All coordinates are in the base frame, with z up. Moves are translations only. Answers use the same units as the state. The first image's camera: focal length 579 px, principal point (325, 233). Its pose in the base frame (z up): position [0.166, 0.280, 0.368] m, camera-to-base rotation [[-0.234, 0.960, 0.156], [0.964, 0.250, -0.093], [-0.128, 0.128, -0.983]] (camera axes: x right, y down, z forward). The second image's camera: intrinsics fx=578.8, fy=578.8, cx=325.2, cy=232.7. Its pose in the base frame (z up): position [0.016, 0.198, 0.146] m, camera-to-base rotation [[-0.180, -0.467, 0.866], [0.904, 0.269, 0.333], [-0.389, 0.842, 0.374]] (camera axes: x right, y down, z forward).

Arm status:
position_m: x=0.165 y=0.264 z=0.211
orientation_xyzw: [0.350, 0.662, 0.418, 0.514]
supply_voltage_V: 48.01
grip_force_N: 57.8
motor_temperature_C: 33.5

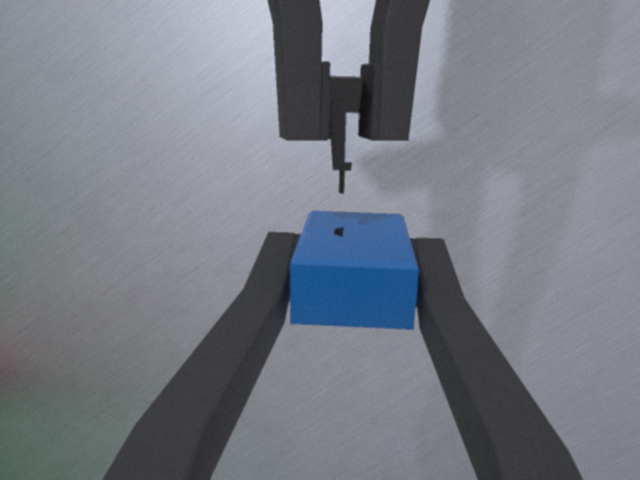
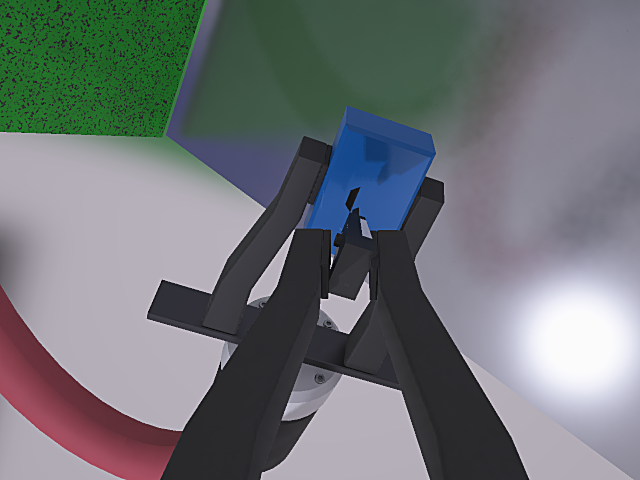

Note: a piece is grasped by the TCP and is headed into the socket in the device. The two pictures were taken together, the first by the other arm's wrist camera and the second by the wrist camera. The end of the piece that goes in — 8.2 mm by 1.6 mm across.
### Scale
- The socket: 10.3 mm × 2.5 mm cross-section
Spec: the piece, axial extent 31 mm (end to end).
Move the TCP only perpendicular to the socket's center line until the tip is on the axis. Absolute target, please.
x=0.165 y=0.264 z=0.211
